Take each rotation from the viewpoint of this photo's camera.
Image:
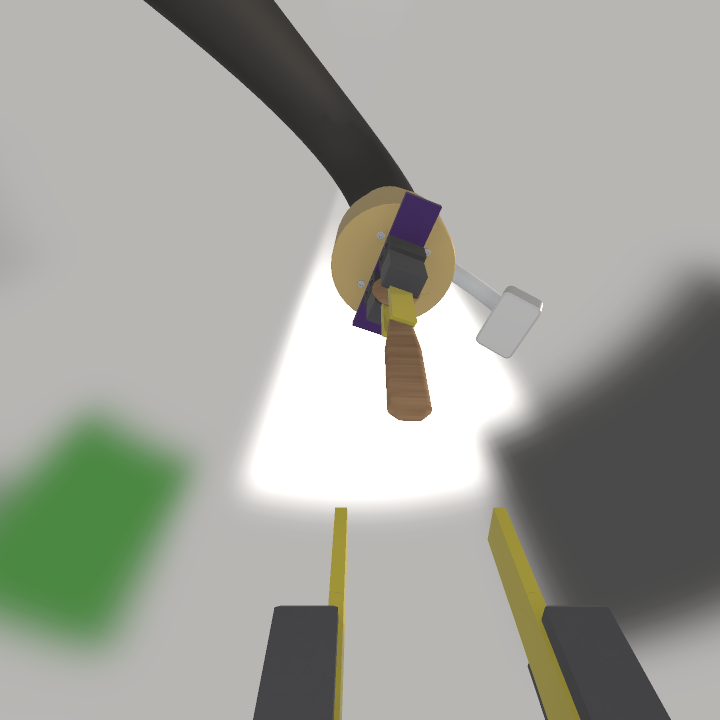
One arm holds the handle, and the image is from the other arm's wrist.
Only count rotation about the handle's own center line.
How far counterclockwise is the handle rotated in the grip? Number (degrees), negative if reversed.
19.5

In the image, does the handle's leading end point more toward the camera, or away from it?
Toward
